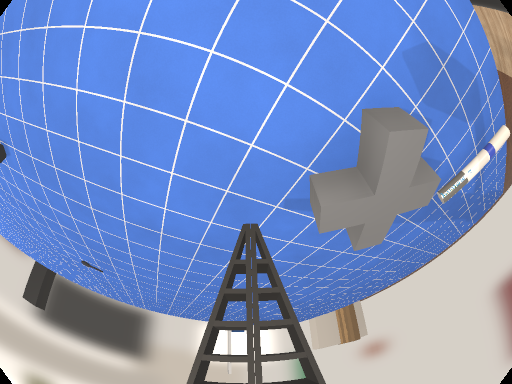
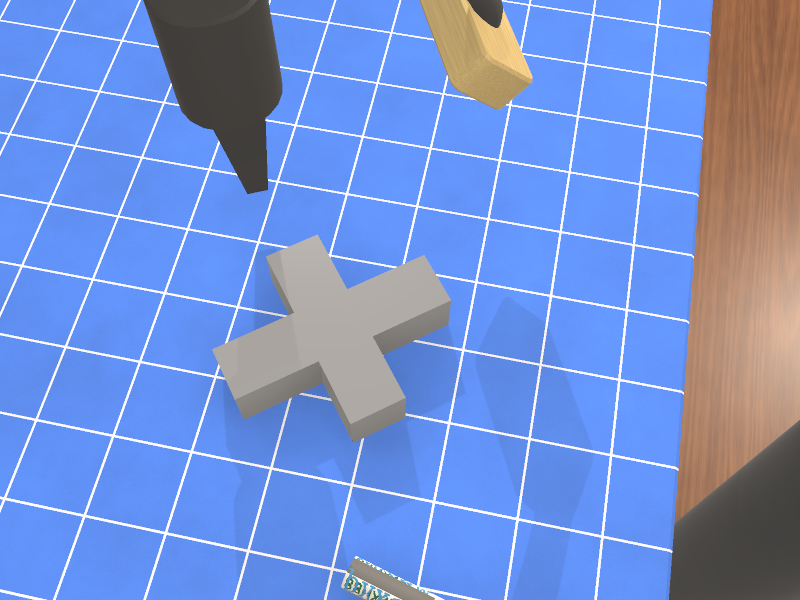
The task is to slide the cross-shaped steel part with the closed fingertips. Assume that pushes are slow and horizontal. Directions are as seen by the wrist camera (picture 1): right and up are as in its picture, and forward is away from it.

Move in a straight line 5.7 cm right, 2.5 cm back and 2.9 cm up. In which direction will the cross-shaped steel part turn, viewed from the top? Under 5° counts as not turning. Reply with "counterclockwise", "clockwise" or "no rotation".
clockwise

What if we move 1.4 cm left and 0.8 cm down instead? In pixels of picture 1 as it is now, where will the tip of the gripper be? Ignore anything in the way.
(230, 239)

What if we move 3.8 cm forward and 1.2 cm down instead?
(251, 234)
